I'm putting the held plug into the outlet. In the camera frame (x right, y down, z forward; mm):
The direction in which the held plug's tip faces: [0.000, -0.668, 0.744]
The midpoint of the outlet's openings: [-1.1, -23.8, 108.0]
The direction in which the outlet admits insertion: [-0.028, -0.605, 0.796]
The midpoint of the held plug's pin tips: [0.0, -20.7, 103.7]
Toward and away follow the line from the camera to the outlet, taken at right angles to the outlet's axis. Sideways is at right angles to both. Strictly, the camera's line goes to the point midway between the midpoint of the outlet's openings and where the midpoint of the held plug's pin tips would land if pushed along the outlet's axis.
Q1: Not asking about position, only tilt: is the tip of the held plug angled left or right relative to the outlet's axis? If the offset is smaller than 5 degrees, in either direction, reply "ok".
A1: ok

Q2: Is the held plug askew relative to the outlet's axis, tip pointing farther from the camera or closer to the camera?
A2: closer

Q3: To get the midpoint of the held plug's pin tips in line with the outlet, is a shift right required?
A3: no
